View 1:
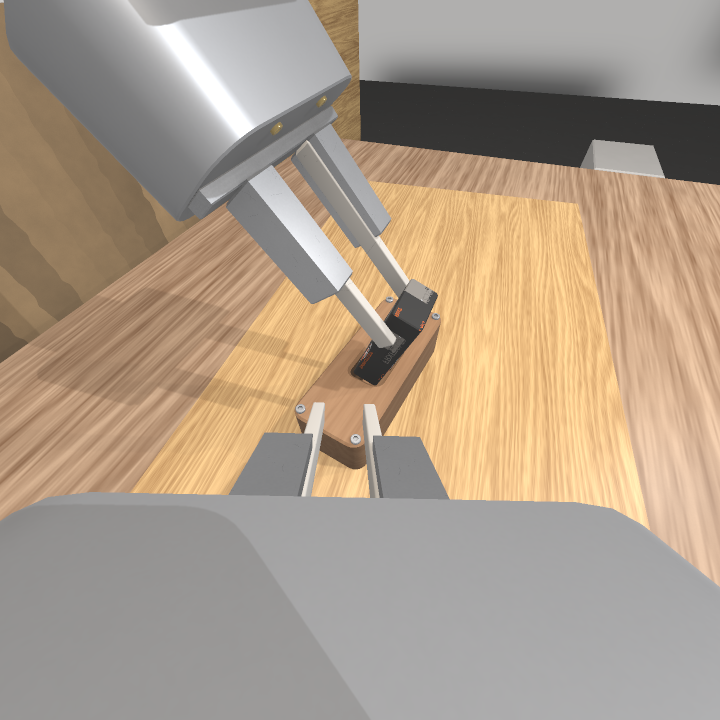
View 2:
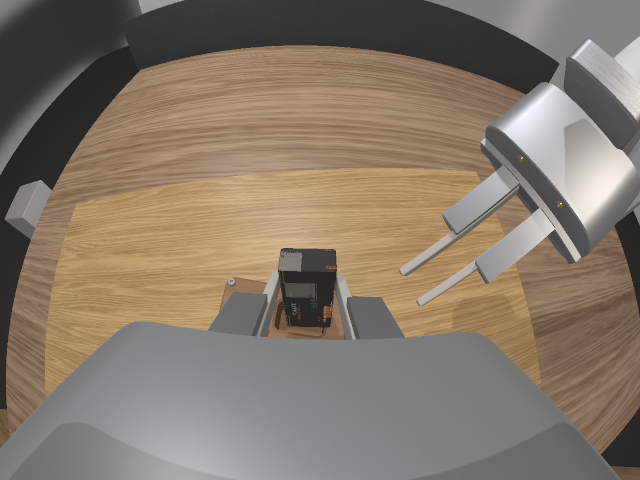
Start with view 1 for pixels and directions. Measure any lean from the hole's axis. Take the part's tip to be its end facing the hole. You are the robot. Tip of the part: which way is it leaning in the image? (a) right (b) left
b
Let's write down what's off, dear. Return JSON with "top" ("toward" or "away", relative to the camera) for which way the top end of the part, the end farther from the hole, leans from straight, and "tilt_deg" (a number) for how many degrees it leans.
{"top": "toward", "tilt_deg": 6.8}
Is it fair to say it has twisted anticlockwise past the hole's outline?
Yes
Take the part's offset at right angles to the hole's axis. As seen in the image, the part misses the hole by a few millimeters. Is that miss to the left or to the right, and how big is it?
To the left, 2.3 mm
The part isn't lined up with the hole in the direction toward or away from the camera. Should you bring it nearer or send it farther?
Farther
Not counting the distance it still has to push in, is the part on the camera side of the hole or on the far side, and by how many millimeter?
On the camera side, 6.3 mm.
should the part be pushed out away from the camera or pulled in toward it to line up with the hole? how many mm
pushed out away from the camera, 6.3 mm
